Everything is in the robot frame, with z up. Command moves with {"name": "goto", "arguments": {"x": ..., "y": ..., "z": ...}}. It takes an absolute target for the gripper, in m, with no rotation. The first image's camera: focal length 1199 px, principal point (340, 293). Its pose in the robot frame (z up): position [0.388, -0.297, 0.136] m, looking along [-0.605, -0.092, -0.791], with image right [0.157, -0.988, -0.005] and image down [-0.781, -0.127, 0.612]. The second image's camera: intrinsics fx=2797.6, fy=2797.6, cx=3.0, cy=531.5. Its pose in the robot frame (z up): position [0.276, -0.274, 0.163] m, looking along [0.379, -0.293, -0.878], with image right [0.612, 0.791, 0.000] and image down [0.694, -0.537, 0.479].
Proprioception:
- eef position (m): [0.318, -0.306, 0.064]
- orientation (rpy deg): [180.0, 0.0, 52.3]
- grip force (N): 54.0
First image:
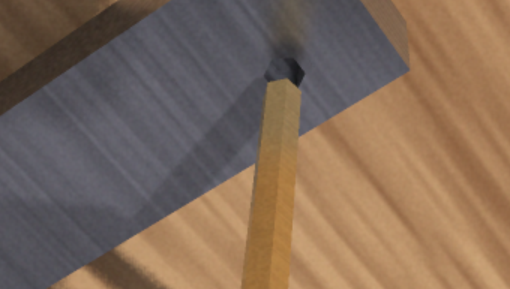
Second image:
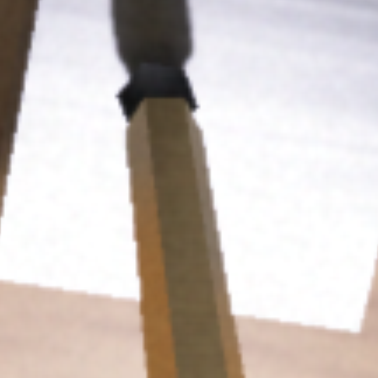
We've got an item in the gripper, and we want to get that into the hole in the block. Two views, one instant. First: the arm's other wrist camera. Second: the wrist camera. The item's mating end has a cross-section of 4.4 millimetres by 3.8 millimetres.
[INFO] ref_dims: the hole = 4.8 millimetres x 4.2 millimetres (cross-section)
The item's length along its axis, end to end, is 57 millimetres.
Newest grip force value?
54.0 N
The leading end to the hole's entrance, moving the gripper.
{"name": "goto", "arguments": {"x": 0.318, "y": -0.306, "z": 0.059}}
